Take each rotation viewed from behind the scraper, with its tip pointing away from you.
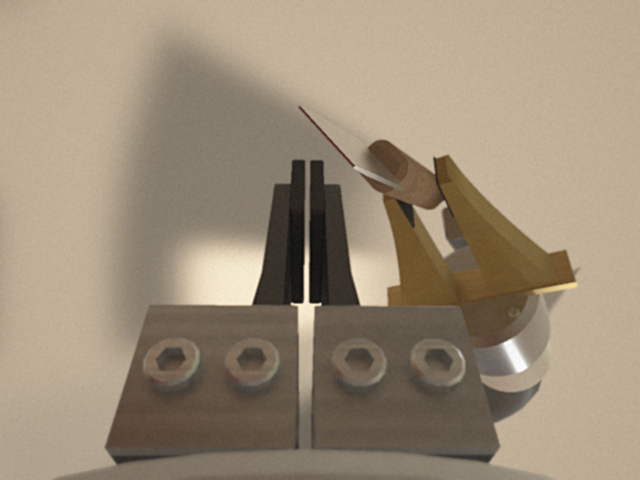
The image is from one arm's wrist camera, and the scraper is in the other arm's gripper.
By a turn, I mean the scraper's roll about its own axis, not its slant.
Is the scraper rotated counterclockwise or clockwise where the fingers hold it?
clockwise

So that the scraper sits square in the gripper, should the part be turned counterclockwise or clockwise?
counterclockwise
